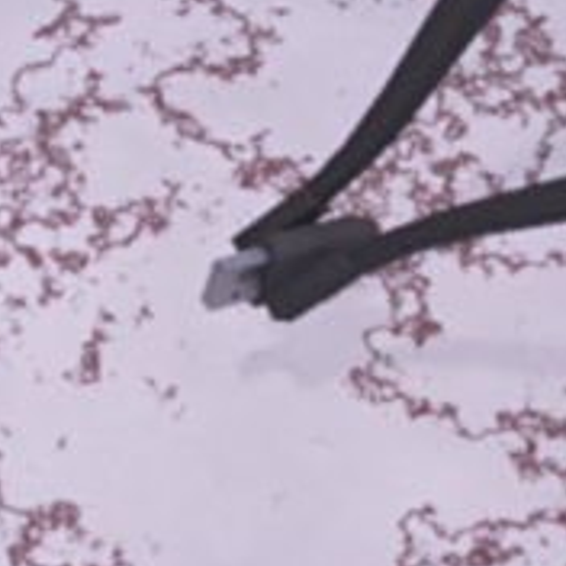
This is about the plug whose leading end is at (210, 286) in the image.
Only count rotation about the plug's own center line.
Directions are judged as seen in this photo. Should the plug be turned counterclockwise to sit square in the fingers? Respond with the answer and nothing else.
No

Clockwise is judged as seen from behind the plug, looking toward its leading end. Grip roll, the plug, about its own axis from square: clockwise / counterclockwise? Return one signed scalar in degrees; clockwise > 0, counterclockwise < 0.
16

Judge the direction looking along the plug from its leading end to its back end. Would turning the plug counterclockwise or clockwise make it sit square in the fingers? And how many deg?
Clockwise, 16°
